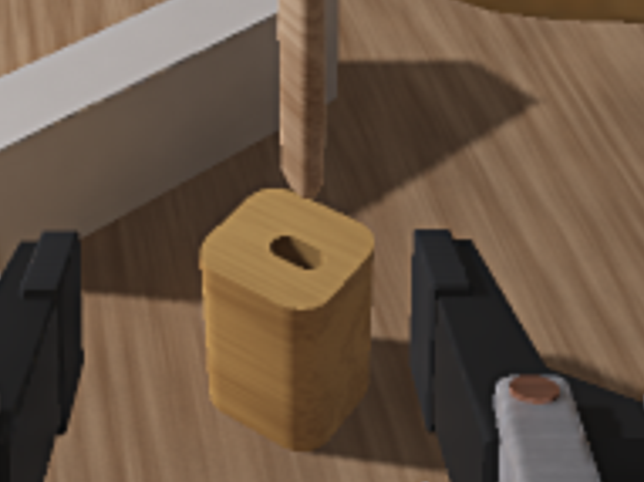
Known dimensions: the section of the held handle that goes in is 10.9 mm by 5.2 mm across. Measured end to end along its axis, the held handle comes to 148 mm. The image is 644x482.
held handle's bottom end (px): (302, 188)
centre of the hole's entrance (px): (297, 252)
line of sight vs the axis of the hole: 45°
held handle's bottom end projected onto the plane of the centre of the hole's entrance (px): (302, 248)

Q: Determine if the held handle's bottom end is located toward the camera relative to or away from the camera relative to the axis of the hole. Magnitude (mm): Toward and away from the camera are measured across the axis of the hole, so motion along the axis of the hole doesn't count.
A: 1.1 mm away

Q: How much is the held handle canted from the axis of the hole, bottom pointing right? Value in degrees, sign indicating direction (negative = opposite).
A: 0

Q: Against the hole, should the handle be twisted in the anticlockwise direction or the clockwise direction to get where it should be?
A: anticlockwise

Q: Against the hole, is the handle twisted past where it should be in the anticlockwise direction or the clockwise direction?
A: clockwise
